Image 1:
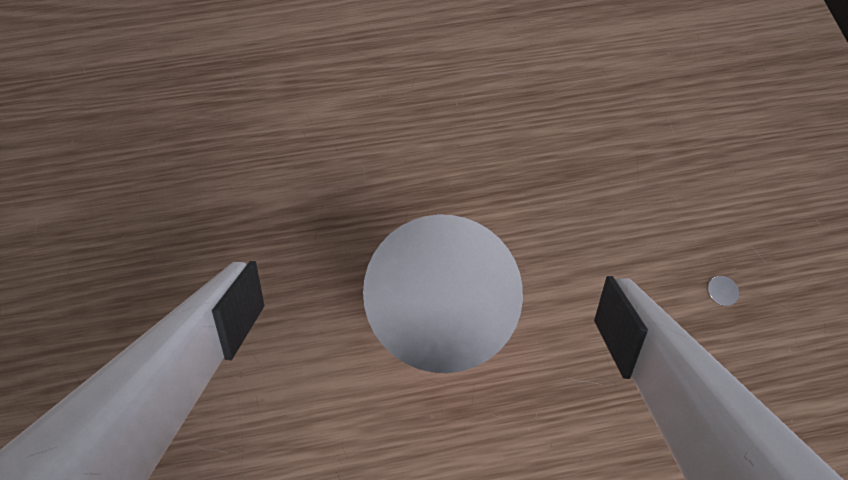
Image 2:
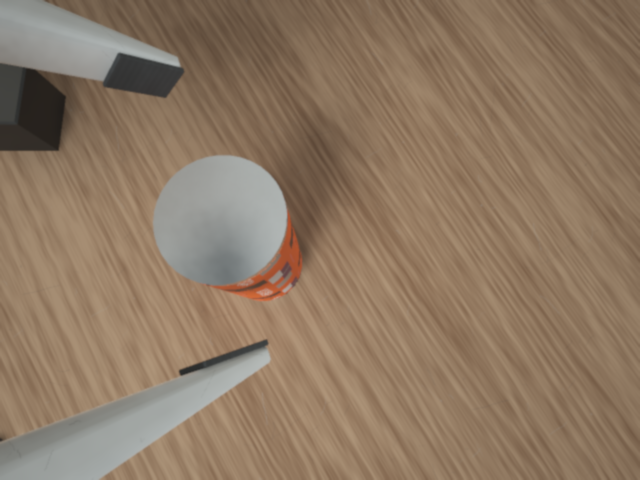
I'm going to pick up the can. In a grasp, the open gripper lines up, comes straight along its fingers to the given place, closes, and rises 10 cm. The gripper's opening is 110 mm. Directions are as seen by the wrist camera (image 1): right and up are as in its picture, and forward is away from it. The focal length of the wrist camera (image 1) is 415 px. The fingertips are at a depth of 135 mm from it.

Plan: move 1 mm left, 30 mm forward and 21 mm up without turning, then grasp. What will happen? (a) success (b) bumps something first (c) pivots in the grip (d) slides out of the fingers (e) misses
a
